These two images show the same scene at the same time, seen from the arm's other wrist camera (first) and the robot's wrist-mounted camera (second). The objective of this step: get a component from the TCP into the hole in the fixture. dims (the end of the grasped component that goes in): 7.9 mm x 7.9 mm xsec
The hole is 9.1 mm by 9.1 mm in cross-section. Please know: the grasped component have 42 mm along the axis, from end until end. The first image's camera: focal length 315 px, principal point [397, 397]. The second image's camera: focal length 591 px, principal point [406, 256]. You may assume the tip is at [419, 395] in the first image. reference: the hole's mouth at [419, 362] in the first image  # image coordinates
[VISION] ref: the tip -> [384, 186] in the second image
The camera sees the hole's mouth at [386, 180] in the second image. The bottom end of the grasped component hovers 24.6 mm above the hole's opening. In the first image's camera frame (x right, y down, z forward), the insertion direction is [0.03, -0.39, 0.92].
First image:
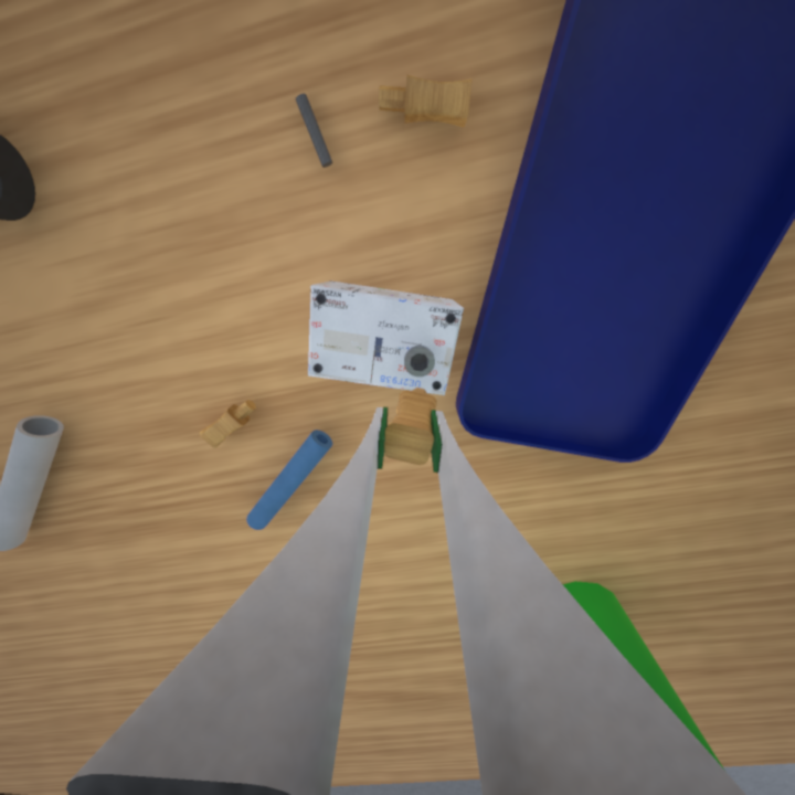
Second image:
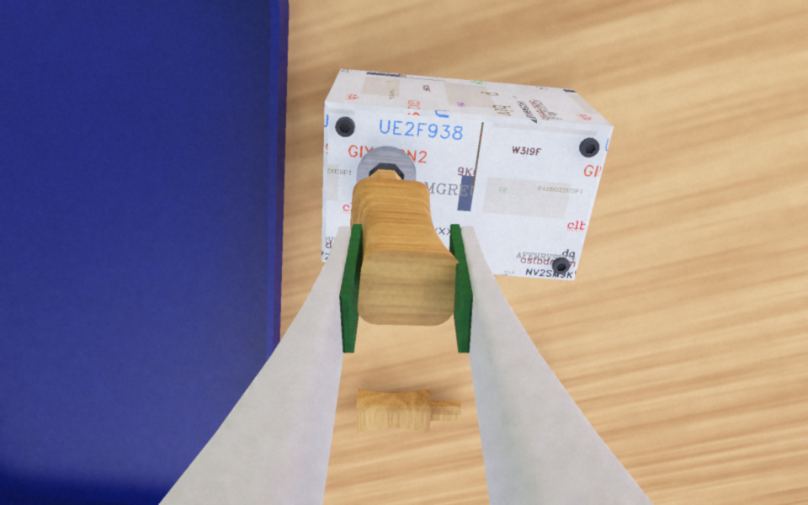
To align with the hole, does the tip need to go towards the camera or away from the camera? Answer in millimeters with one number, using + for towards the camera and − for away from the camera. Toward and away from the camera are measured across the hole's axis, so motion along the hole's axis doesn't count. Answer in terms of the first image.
+7.7

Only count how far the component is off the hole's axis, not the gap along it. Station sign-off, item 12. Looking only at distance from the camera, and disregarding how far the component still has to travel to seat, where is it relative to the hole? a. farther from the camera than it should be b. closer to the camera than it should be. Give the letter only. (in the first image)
a

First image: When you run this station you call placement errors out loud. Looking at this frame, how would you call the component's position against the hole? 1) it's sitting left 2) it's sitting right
1

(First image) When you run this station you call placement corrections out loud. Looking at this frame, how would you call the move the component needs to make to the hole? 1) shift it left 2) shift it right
2

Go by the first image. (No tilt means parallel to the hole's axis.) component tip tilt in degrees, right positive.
6.8

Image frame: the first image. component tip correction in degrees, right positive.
-6.8

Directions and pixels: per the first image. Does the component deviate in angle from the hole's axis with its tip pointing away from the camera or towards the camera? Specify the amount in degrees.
1.8° away
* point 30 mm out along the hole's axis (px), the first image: [422, 383]
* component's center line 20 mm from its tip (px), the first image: [414, 415]
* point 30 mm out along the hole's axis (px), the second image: [382, 230]
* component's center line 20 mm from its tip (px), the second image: [393, 227]
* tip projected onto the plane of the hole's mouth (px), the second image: [387, 150]
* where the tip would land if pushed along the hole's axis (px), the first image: [417, 377]

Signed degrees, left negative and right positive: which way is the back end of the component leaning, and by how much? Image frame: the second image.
+7.0°

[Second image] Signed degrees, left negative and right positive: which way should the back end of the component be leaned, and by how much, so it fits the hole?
-7.0°
